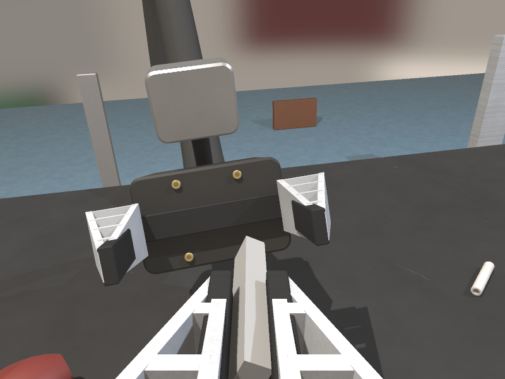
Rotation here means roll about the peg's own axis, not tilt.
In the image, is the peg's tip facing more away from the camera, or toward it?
away

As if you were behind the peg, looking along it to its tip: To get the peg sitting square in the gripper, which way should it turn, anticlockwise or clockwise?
anticlockwise

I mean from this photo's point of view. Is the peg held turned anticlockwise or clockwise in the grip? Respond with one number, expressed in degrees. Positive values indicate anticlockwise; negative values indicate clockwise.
-24

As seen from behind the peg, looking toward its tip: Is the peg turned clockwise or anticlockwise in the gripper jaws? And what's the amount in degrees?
clockwise, 24°

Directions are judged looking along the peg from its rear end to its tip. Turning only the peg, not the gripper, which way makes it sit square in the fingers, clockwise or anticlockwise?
anticlockwise
